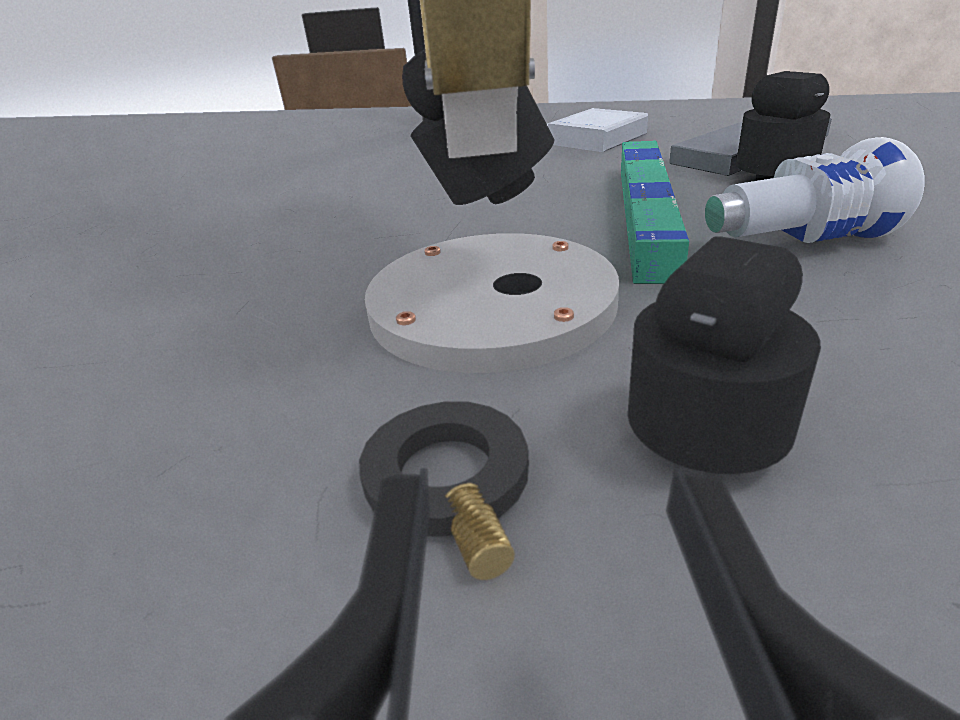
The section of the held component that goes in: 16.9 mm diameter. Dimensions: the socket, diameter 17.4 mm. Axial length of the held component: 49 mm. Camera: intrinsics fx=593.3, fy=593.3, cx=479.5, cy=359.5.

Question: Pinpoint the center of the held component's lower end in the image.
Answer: (513, 189)

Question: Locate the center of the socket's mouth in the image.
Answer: (517, 283)

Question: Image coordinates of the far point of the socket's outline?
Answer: (516, 273)

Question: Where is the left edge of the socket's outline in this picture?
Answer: (492, 285)

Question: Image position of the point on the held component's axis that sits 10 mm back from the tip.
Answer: (497, 163)

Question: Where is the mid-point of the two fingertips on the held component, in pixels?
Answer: (475, 130)

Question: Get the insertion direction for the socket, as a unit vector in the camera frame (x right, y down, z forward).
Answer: [0.08, 0.83, 0.55]

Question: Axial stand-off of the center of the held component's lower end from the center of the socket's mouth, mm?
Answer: 32 mm

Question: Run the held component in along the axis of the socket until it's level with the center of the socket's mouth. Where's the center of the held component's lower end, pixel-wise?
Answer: (517, 277)

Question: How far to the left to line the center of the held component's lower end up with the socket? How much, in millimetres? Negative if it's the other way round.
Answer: 0

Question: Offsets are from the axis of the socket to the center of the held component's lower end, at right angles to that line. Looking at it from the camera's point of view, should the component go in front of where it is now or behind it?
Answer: front

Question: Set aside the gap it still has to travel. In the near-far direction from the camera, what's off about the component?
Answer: It's too far from the camera.

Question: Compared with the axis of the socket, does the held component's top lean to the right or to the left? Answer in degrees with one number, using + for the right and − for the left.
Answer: -27

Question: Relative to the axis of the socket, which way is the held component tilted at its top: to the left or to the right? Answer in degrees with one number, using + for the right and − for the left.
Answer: -27
